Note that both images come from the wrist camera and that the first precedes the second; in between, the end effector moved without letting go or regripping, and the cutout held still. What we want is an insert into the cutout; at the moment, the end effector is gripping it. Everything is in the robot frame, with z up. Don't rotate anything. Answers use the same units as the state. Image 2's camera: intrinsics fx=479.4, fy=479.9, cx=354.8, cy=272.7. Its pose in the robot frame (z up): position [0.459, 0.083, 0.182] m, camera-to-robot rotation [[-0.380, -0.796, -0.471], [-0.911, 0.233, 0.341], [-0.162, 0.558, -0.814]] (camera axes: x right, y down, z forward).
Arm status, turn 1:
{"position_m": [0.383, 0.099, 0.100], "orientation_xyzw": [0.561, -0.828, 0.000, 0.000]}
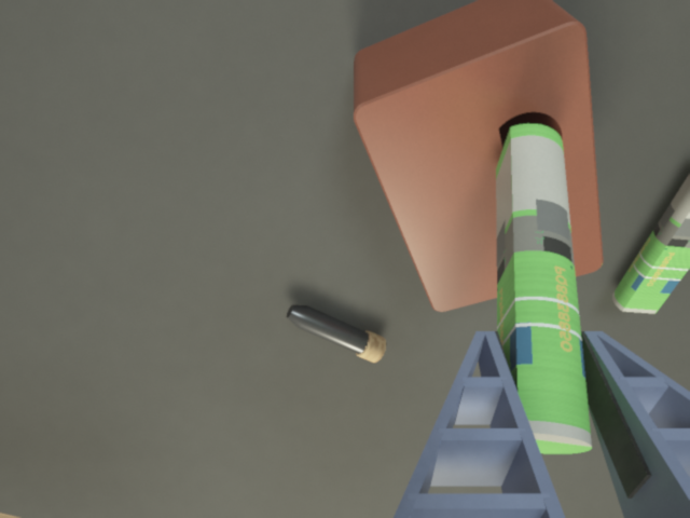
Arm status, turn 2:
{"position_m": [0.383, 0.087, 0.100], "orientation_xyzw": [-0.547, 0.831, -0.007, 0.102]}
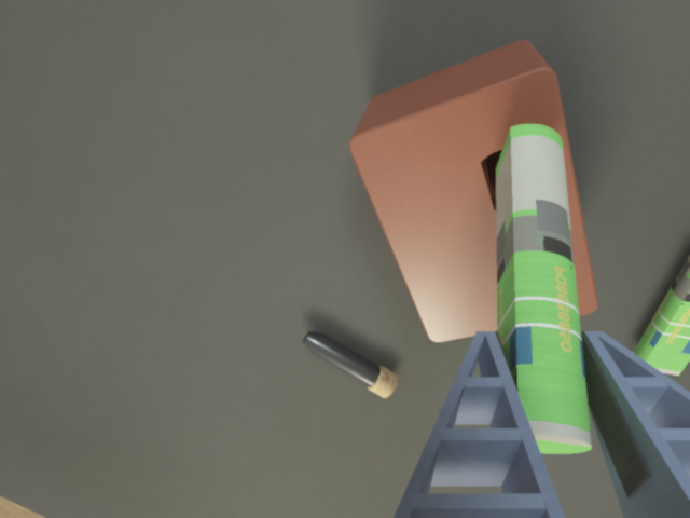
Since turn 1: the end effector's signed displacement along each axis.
[0.000, -0.012, 0.000]
